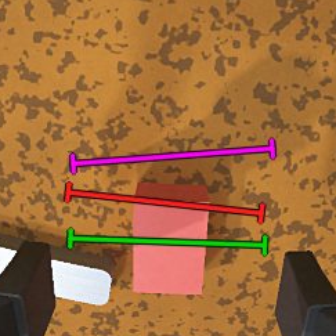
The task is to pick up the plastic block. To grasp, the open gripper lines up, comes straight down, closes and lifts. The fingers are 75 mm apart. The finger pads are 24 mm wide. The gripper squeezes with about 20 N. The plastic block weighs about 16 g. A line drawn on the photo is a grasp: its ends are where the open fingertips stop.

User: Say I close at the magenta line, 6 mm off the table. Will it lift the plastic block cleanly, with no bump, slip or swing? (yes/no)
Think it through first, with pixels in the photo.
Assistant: Open fingertips: (73, 163) and (272, 148)
Way in: clear.
The fingers overlap it by 10 mm from their tips.
They only catch its edge, so the first finger pushes it aside.
Answer: no
